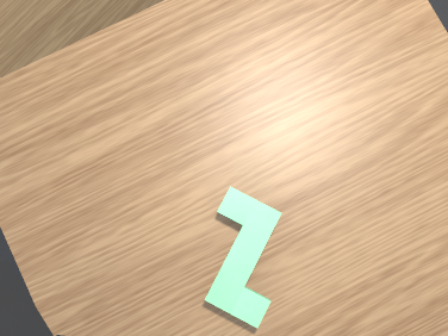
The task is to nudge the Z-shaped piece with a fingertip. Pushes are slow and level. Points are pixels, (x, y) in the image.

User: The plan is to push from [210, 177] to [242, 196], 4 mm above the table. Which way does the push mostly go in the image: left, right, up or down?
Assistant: right

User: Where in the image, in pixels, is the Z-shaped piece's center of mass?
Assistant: [243, 255]

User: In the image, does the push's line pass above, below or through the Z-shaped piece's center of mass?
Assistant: Above it

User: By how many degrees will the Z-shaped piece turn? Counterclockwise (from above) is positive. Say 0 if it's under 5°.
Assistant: -12
